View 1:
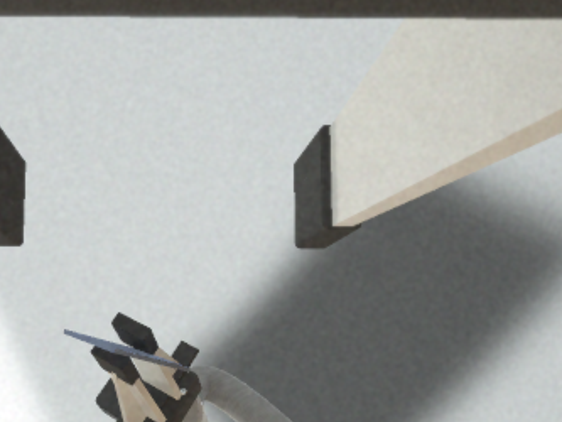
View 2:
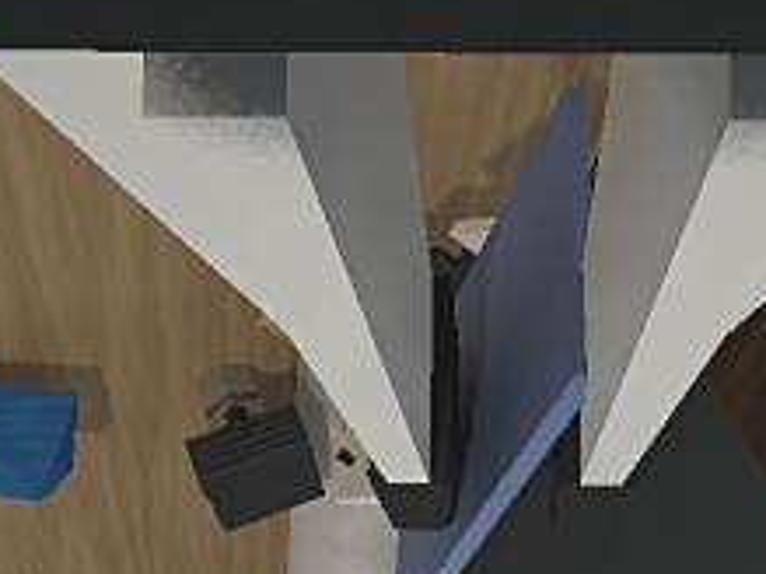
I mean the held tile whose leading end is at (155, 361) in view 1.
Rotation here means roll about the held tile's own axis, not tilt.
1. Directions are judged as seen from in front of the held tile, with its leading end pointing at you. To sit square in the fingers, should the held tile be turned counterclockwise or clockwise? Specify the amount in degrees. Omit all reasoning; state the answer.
23 degrees clockwise
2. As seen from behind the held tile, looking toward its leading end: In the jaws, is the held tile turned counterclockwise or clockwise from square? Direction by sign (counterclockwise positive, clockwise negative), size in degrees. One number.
-23
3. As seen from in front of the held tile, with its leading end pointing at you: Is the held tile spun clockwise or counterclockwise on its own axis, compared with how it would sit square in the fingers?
counterclockwise
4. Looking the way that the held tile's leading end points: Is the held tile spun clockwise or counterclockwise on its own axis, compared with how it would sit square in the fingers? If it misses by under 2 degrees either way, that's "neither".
clockwise
